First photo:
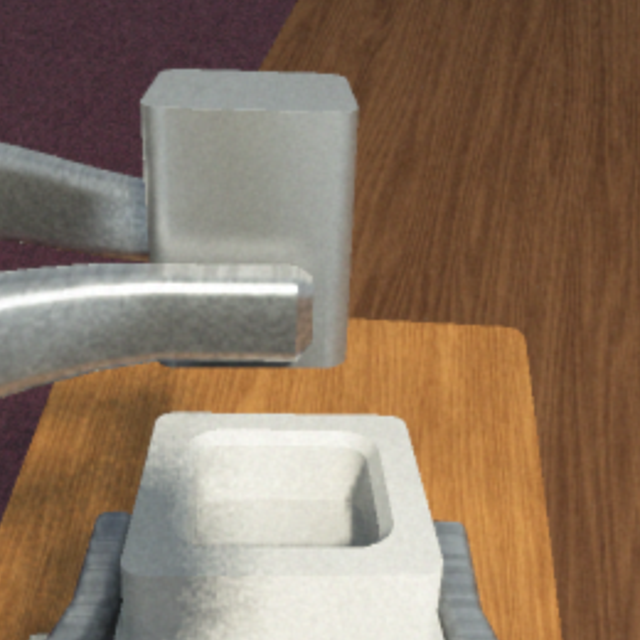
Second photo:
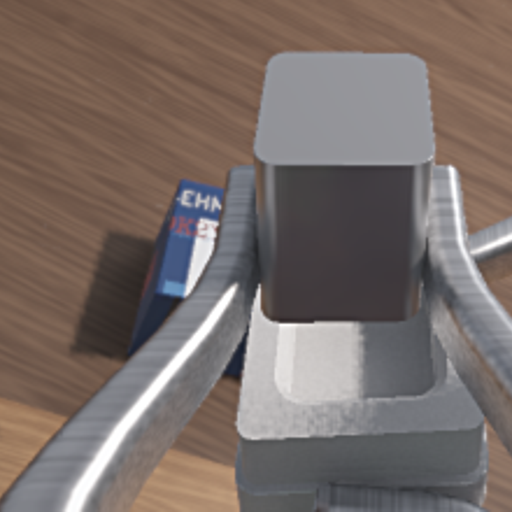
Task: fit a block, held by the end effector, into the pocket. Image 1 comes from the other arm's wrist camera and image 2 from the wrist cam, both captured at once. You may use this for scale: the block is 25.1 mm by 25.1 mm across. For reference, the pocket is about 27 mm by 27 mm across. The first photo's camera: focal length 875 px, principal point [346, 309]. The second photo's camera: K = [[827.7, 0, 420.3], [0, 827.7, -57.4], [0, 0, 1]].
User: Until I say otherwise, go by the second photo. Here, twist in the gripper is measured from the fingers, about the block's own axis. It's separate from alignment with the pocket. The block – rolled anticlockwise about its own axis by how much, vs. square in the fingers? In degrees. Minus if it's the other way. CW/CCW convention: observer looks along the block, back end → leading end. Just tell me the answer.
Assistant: 0
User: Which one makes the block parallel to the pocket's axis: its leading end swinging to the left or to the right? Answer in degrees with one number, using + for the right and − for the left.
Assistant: 2
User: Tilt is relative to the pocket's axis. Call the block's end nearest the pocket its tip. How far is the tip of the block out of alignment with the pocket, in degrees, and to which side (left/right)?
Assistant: 2 degrees, left
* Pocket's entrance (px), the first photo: [283, 482]
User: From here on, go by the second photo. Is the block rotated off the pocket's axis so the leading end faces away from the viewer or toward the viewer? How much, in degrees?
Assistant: Away, 1°
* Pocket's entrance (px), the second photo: [362, 323]
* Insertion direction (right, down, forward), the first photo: [-0.06, 0.92, 0.38]
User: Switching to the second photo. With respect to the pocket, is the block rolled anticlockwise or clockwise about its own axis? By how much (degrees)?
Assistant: 0°
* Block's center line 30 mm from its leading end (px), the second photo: [345, 118]
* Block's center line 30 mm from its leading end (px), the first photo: [252, 112]
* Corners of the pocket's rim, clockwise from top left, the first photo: [198, 434], [365, 437], [384, 539], [182, 539]
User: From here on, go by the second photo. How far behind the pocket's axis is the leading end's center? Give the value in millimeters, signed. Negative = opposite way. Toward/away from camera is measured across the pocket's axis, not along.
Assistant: -4.9
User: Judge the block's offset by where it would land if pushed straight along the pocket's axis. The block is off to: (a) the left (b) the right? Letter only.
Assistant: a
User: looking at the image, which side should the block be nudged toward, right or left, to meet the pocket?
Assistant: right
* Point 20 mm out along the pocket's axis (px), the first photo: [287, 361]
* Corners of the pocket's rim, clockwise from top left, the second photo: [294, 266], [429, 262], [440, 388], [283, 395]
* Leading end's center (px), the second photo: [342, 256]
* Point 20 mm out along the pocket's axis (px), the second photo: [360, 248]
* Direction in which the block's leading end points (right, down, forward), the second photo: [-0.06, 0.87, 0.49]
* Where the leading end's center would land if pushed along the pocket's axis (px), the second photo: [345, 348]
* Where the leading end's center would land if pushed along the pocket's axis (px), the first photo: [249, 471]
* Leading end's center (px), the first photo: [252, 325]
